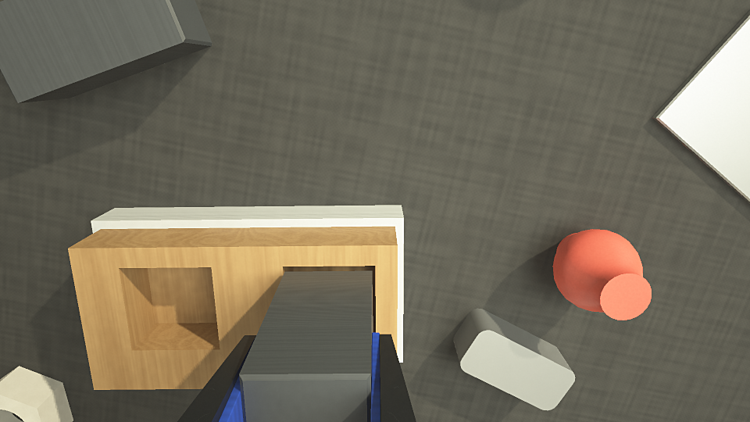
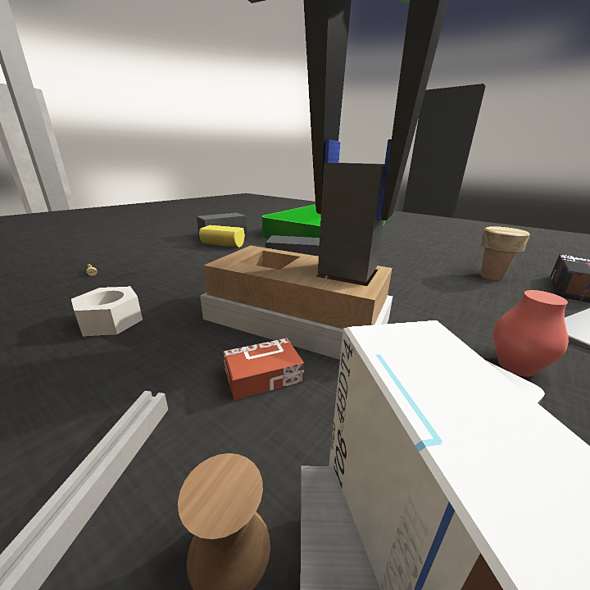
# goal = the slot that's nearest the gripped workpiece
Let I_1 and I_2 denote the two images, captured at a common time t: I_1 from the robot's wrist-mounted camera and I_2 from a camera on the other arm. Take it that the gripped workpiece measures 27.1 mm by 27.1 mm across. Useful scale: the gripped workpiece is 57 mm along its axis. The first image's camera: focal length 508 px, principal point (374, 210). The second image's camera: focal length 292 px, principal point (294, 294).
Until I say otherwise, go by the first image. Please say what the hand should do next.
It's lined up and straight, so slide it straight in.
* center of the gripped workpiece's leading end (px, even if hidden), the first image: (330, 309)
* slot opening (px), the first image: (330, 308)
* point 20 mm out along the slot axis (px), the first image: (324, 340)
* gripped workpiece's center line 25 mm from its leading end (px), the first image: (322, 352)
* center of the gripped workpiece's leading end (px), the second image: (348, 271)
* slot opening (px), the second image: (348, 272)
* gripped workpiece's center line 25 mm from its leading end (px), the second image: (352, 227)
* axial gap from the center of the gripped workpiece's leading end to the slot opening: 0.9 mm
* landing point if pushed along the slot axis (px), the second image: (348, 272)
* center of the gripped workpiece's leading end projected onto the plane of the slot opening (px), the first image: (330, 308)
